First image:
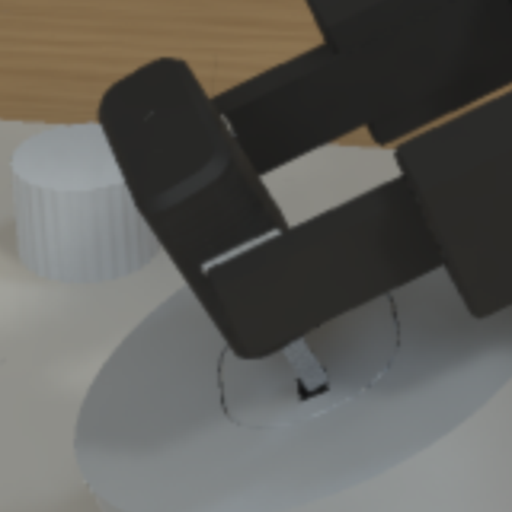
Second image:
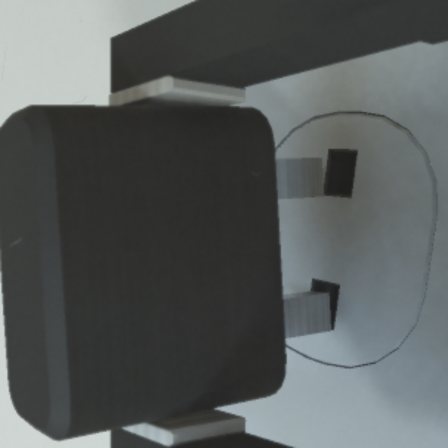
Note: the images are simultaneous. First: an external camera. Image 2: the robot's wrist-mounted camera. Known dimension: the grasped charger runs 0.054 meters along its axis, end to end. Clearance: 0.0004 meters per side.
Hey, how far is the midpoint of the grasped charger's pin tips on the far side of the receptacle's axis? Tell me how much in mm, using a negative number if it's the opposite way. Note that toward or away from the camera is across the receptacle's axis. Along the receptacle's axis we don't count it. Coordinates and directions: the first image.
-0.8
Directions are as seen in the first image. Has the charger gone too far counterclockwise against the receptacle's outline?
Yes
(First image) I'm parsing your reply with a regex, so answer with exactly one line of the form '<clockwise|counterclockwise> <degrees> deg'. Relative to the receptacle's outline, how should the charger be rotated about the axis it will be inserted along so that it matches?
clockwise 8.5 deg
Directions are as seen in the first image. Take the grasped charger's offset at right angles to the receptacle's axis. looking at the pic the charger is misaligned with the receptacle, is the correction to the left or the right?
to the right
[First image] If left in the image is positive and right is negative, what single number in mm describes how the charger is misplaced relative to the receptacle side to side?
+0.6 mm
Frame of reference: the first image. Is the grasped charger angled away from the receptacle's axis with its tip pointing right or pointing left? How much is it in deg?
5.7° right
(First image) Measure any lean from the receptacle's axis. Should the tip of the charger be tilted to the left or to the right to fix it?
The tip should be tilted to the left.
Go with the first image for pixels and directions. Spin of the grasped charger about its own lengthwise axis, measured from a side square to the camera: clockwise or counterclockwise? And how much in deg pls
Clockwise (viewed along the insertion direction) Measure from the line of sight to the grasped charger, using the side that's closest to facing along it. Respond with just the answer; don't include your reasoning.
4.3° clockwise
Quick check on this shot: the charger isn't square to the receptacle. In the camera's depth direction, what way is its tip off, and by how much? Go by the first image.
Away from the camera, 4.2°
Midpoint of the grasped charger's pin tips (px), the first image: [300, 346]
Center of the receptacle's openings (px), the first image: [307, 352]
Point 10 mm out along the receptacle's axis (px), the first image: [286, 308]
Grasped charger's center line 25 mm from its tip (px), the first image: [235, 246]
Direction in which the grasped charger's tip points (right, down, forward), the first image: [0.49, 0.67, 0.55]
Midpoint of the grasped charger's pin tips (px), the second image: [319, 244]
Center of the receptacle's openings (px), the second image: [331, 239]
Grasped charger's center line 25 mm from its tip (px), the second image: [195, 256]
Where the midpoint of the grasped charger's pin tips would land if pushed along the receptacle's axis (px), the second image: [328, 244]
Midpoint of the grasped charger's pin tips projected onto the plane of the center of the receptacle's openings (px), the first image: [305, 356]
